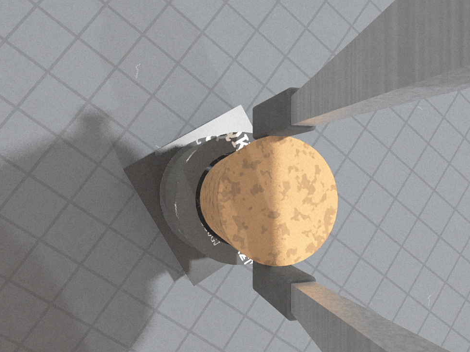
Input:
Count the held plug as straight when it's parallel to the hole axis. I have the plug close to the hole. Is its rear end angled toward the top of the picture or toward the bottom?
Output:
Top
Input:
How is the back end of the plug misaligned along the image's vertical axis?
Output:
Tilted up
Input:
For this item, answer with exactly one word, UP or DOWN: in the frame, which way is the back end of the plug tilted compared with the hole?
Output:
UP
